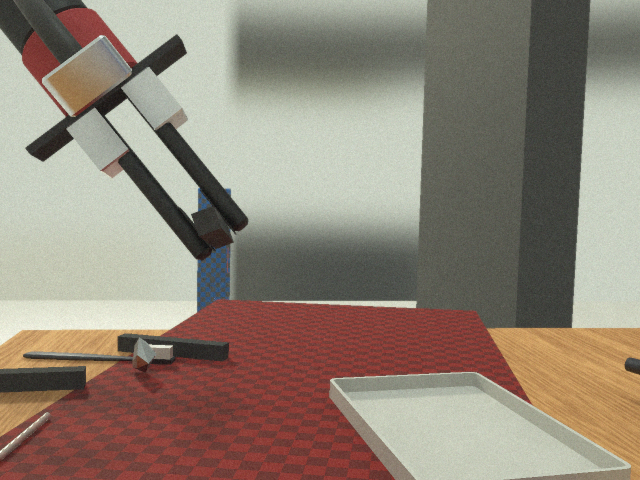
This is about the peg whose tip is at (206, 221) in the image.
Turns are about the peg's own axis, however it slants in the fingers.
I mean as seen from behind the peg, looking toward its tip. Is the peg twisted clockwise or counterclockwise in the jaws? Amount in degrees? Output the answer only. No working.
18 degrees counterclockwise
